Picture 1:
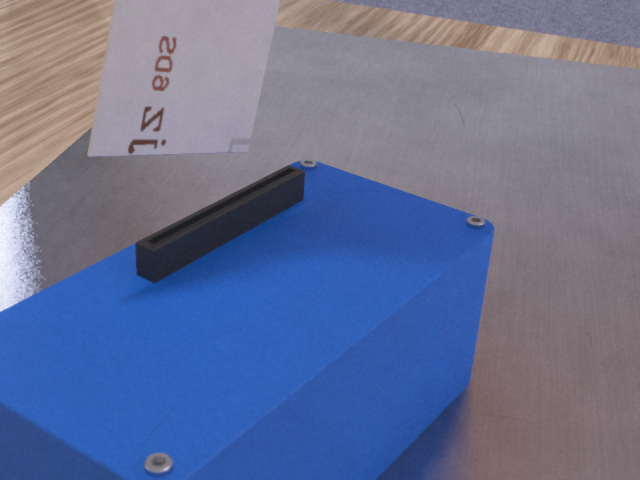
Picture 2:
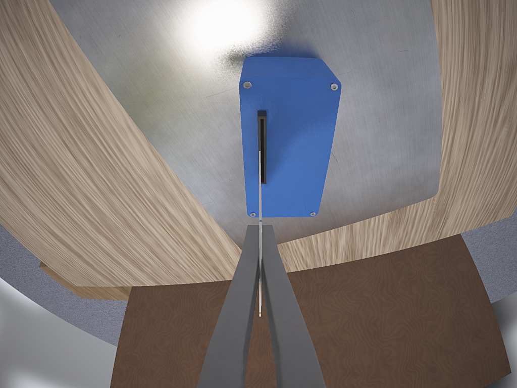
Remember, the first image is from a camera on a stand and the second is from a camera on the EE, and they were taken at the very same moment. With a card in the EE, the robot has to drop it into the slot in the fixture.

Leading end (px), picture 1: [175, 154]
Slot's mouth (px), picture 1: [227, 202]
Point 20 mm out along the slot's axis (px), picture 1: [228, 129]
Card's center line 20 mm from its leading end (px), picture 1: [192, 69]
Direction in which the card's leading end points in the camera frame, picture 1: [-0.23, 0.94, 0.24]
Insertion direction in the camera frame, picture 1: [-0.06, 0.88, 0.47]
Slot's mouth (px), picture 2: [262, 153]
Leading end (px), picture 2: [259, 188]
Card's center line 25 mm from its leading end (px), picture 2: [259, 206]
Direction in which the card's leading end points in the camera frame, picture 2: [0.00, -0.47, 0.88]
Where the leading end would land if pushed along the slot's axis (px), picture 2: [259, 171]
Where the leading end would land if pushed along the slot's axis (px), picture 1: [176, 222]
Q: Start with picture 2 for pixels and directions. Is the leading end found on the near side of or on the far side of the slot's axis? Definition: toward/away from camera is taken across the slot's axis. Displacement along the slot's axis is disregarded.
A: Far side
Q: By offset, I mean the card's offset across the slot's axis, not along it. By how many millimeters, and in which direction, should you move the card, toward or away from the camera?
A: 16 mm toward the camera
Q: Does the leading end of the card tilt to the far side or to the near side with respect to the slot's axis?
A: Far side
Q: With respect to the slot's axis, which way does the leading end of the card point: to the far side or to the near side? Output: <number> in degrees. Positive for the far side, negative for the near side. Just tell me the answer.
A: 16
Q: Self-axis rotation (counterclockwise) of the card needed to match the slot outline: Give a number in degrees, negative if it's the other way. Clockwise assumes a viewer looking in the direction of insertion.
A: 1
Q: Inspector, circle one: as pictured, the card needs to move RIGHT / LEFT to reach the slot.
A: Right
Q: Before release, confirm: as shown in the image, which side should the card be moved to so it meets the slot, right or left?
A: Right
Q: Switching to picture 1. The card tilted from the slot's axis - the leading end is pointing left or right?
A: Left
